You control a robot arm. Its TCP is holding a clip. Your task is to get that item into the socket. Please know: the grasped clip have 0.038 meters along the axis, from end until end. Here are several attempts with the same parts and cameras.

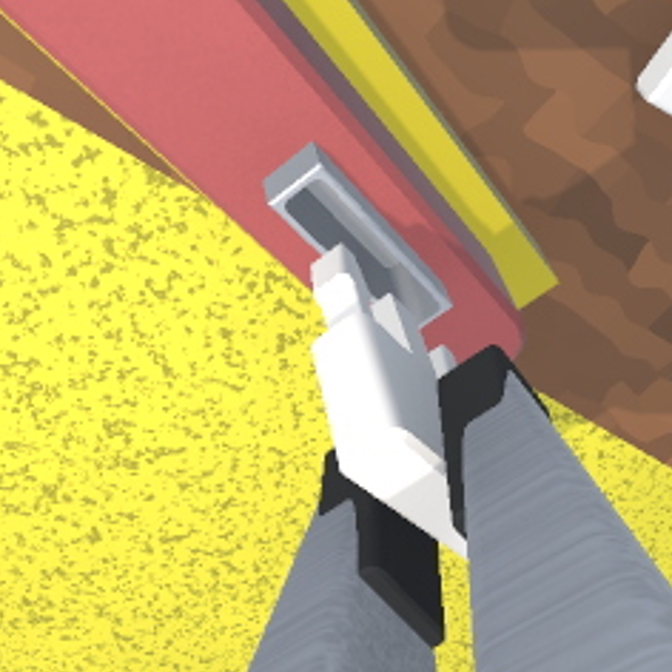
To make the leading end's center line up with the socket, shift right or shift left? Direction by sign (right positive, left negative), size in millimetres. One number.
0.0

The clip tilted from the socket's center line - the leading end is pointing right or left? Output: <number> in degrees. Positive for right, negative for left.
0

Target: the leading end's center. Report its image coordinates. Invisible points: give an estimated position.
[386, 313]

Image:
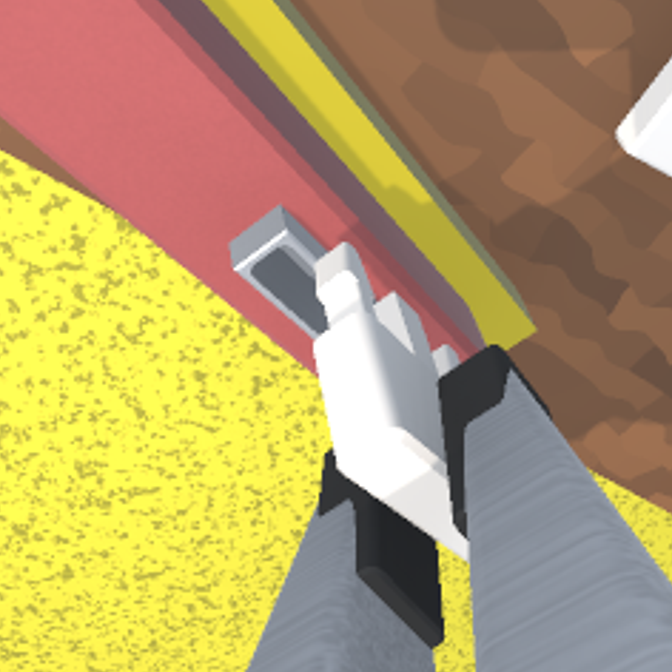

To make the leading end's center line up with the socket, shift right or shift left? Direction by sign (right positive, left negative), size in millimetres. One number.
-8.0

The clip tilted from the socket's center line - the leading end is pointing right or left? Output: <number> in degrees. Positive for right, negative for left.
1

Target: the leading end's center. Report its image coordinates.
[390, 312]

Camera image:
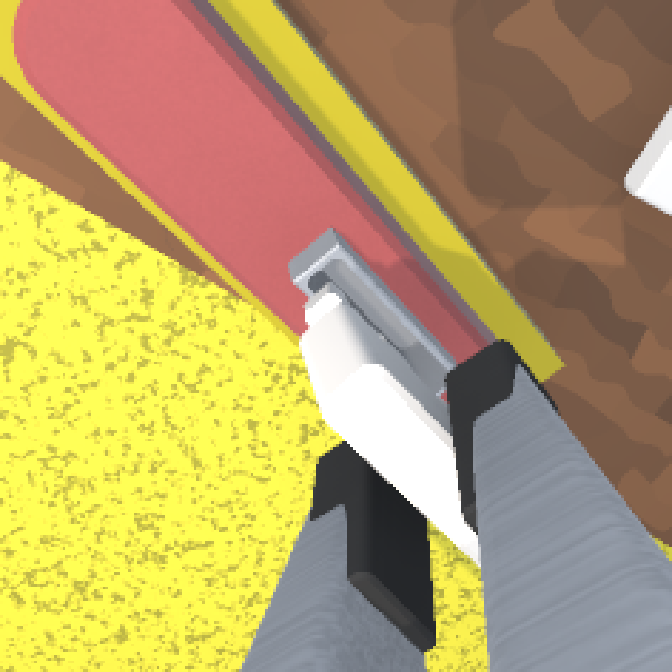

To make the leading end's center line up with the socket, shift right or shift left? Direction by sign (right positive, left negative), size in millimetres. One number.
2.2

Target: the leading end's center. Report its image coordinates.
[379, 359]

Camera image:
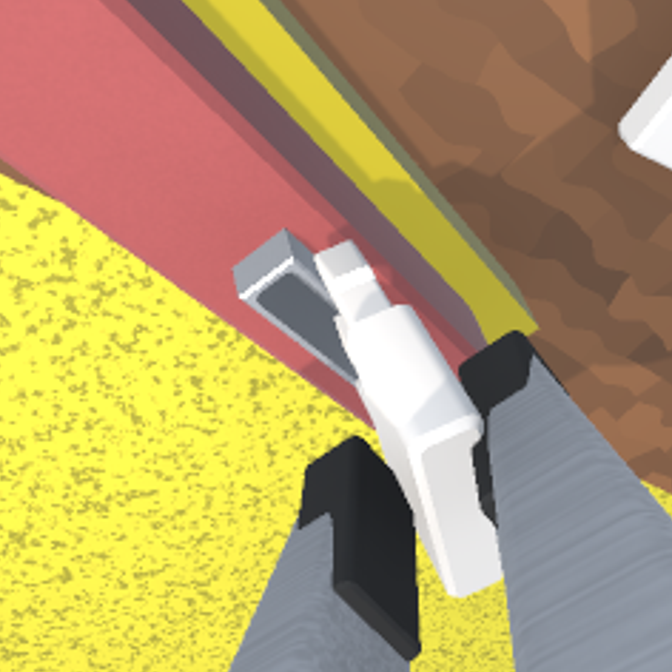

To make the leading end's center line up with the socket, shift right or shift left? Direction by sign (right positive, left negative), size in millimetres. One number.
-2.4

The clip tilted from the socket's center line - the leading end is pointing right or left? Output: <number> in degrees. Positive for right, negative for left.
-7

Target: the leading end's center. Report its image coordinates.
[355, 322]
